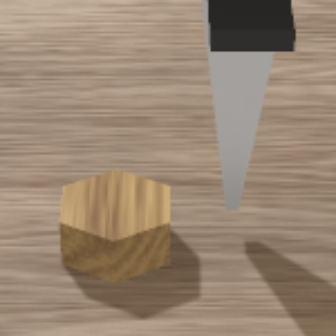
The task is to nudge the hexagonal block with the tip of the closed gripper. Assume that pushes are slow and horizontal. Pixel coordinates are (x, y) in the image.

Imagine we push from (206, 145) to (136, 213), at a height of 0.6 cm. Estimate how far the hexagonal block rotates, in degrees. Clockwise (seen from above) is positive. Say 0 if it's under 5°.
0
